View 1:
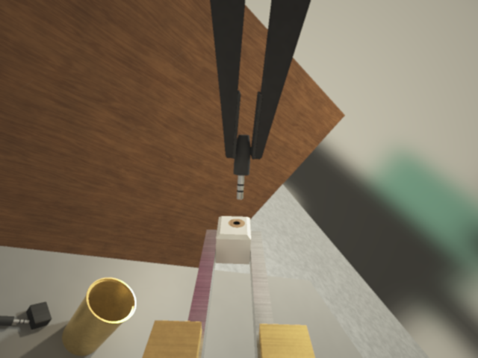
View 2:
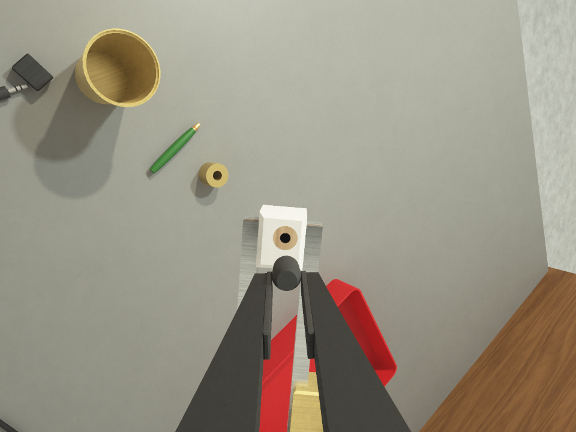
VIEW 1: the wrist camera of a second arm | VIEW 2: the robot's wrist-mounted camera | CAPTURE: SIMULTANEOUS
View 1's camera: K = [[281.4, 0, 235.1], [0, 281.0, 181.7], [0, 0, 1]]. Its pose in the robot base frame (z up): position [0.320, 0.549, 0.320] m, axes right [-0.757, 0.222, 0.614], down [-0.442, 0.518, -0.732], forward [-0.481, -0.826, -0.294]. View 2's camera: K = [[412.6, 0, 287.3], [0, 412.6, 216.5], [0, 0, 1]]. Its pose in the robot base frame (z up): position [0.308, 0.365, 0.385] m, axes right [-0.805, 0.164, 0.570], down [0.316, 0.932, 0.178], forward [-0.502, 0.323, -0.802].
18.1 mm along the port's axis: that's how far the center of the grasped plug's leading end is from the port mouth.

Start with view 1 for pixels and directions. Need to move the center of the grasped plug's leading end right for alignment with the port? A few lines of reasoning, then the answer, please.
Leading end at (239, 198), port at (236, 223)
Gap along the axis ≈ 18.1 mm
Pushed straight in, it lands at (238, 227)
Its miss has a component of 2.0 px right
Scale that way ≈ 1.73 px/mm
Offset = 2.0 / 1.73 = 1.2 mm
So: no
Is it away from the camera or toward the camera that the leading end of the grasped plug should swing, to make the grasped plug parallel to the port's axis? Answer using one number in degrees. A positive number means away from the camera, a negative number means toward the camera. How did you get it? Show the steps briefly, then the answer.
If it were straight, the grasped plug would be seen about 63° from end-on
It's seen about 73° from end-on
Its rear end leans 73 - 63 = 10° away from the camera, so its leading end points toward the camera
So: +10
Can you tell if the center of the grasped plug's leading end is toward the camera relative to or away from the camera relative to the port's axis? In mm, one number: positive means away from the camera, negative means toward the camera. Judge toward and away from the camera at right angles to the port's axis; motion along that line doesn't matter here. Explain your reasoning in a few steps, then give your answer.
View 1: leading end at (239, 198), port at (236, 223)
View 2: leading end at (285, 262), port at (285, 238)
Let g be the gap along the axis, d the offset away from view 1's camera, and s the offset to the right in view 1
s ≈ 1.2 mm
In view 1 it looks 13.1 mm out along the axis: 0.85 g + 0.52 d = 13.1
In view 2 it looks 8.6 mm out along the axis: 0.24 g - 0.97 d - 0.02 s = 8.6
Solving: g = 18.1 mm, d = -4.4 mm
So: -4.4
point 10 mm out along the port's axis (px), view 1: (237, 208)
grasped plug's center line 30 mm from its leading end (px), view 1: (243, 144)
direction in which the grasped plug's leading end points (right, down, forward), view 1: [-0.06, 0.97, 0.24]
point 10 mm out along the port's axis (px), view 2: (284, 244)
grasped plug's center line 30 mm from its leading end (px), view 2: (286, 277)
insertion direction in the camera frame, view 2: [0.02, -0.19, 0.98]
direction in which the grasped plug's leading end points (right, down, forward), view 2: [-0.01, -0.03, 1.00]
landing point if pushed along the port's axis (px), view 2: (287, 248)
